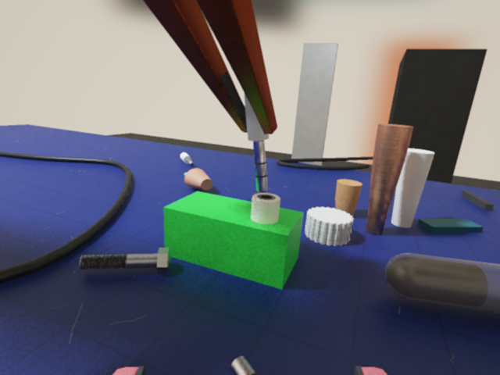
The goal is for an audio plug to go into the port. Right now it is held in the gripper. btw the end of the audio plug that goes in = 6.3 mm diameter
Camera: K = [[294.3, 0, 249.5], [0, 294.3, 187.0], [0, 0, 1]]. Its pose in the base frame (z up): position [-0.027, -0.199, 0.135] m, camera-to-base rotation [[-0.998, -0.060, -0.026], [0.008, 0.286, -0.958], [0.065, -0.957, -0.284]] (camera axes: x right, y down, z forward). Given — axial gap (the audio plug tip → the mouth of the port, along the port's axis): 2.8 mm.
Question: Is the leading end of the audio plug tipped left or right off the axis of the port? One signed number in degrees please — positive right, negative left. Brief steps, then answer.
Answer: Leading end at x=262, y=191
30 mm back along its center line: x=258, y=139
If it were straight, that would be at x=266, y=138
The difference has a component of 8.0 px left
At about 1.84 px/mm, that's 8.0 / 1.84 = 4.3 mm
Its top leans asin(4.3 / 30) = 8° that way, so its leading end points right
So: 8

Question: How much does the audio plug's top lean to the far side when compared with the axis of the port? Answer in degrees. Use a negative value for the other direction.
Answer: -2

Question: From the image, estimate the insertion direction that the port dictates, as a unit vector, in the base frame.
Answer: [0.00, 0.00, -1.00]

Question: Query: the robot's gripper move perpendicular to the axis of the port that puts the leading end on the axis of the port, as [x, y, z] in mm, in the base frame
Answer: [-2.5, 1.4, 0.0]

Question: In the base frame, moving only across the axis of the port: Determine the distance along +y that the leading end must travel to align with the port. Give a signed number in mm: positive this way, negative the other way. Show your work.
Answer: Move right ≈ 2.6 mm, along [-1.00, 0.08, 0.00]
Move to the far side ≈ -1.2 mm, along [-0.08, -1.00, 0.00]
y: 2.6 × 0.08 + -1.2 × -1.0 = 1.4 mm
So: 1.4
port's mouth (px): x=266, y=197
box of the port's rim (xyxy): [260, 195, 272, 199]
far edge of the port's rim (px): x=266, y=195
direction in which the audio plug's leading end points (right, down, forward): [0.08, 0.95, 0.31]
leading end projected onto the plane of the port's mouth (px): x=261, y=196
